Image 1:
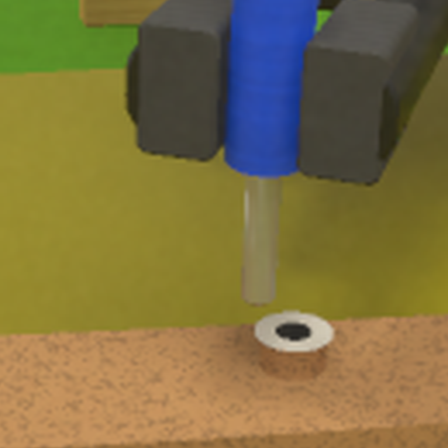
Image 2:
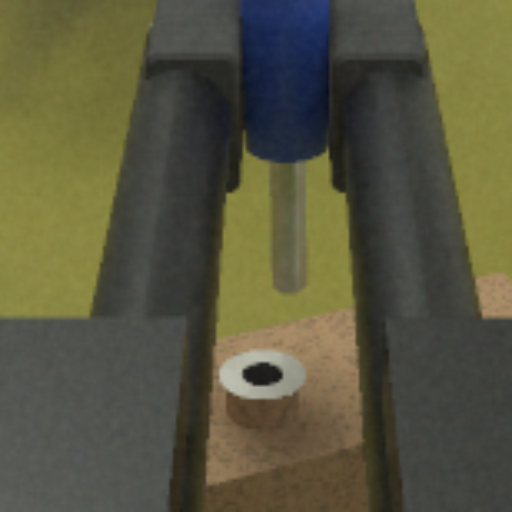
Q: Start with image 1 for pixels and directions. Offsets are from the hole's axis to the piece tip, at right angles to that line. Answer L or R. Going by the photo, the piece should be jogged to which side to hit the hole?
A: R

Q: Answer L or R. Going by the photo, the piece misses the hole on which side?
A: L

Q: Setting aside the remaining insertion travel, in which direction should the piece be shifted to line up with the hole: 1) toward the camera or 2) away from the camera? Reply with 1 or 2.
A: 2

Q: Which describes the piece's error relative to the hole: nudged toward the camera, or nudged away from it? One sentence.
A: It's nudged toward the camera.
